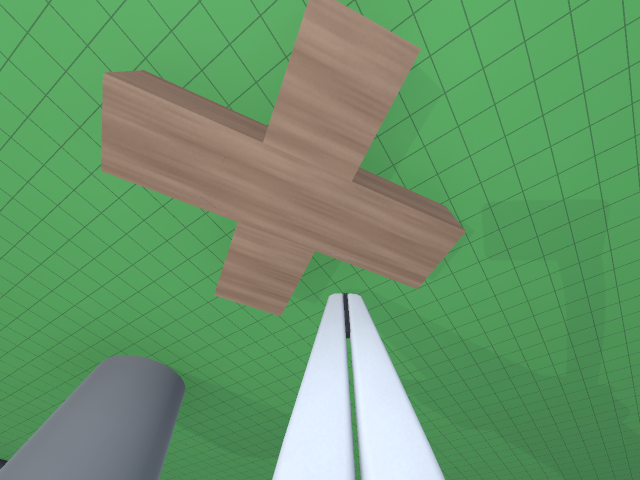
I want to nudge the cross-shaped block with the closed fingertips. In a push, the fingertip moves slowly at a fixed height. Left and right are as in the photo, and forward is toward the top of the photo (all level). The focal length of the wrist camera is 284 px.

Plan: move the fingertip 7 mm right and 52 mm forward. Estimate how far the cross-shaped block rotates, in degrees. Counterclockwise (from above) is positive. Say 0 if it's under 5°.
26

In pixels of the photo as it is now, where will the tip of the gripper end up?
(373, 186)

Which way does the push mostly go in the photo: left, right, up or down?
up
